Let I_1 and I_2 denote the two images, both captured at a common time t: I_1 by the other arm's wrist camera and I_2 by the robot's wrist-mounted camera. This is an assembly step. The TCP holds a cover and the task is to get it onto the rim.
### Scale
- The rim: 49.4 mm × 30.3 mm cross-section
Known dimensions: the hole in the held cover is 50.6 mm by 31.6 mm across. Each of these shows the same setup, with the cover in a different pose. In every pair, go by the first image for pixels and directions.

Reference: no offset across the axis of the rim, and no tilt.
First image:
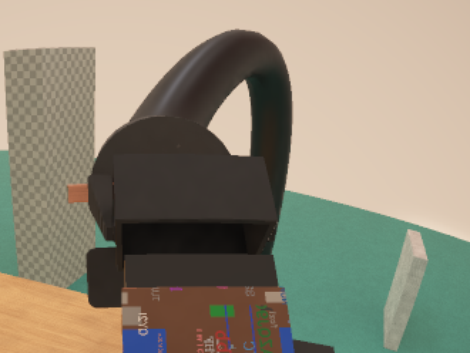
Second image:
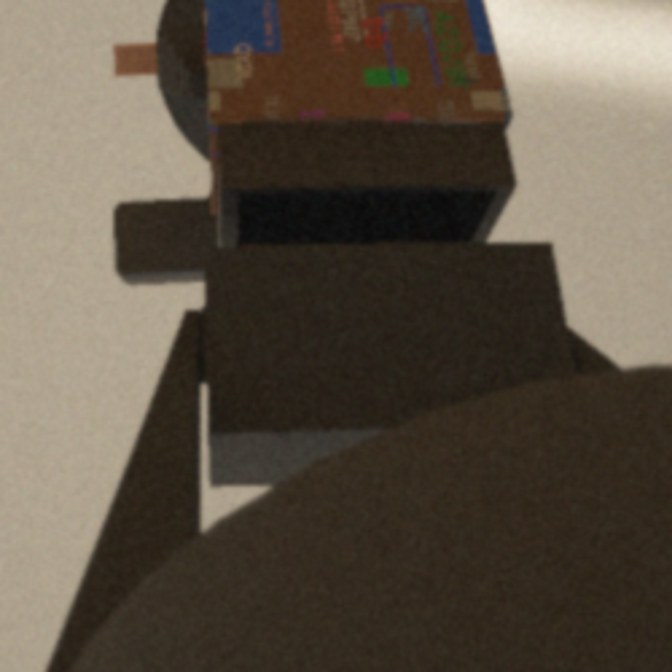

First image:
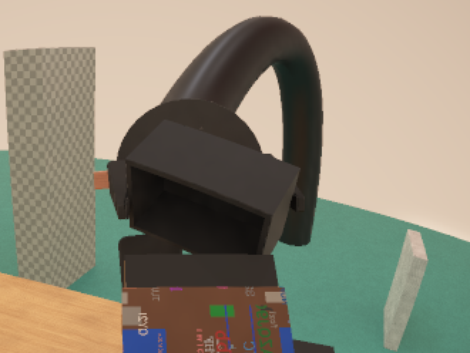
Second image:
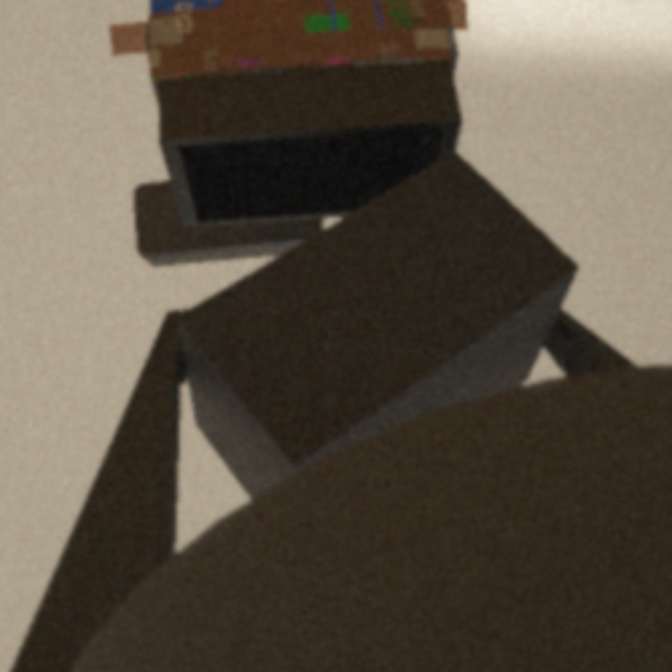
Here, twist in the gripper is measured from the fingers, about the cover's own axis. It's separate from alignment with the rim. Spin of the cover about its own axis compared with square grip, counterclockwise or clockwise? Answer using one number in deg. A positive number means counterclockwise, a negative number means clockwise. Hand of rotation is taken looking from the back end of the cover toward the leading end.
3.5
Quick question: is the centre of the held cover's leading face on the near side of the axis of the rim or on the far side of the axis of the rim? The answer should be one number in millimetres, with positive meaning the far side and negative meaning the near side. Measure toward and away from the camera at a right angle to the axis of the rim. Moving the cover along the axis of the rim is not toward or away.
-5.7
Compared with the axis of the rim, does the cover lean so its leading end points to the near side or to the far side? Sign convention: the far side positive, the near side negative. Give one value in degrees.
-14.6
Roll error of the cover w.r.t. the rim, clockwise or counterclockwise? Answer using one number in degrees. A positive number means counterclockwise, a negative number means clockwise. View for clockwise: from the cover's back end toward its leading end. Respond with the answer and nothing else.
-5.7
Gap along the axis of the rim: 19.1 mm
